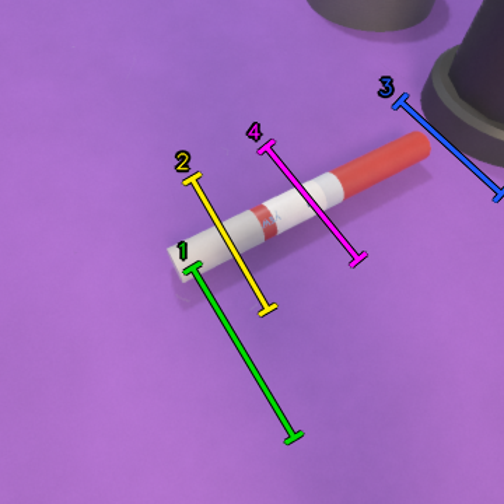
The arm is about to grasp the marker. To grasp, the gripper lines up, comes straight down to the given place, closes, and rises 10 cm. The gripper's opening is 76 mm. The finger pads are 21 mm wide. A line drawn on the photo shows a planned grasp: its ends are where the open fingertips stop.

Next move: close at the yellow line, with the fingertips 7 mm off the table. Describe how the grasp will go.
It's held firmly, and lifts cleanly.
